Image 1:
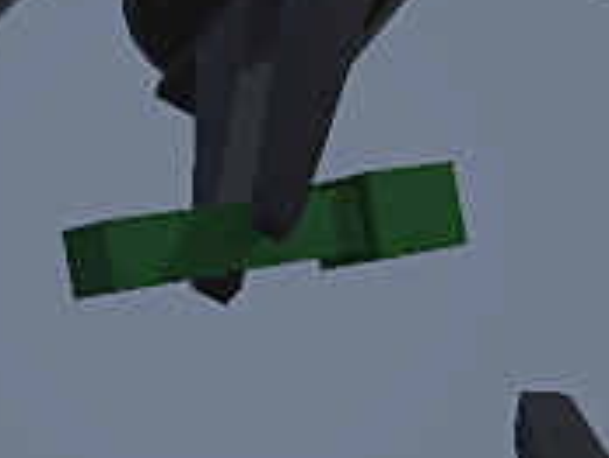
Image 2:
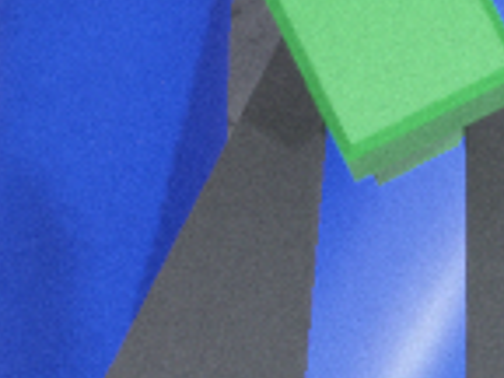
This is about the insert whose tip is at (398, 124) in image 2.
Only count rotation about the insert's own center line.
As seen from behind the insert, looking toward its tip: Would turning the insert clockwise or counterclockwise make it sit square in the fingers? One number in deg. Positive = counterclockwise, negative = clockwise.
-28
